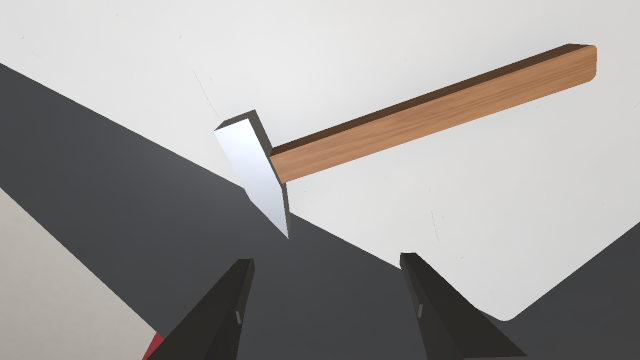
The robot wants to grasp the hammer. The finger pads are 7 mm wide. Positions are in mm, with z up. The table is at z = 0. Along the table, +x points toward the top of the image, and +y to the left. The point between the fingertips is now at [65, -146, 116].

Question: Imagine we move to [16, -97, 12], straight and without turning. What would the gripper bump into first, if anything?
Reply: Nothing

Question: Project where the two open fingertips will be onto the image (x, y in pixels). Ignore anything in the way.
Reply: [224, 222] and [305, 219]

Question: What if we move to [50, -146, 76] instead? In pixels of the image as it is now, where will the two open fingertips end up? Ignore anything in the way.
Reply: [268, 236] and [381, 232]

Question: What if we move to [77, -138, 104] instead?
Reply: [239, 226] and [379, 221]

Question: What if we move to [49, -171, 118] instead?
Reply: [308, 292] and [448, 286]

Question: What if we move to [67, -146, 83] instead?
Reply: [264, 220] and [385, 215]
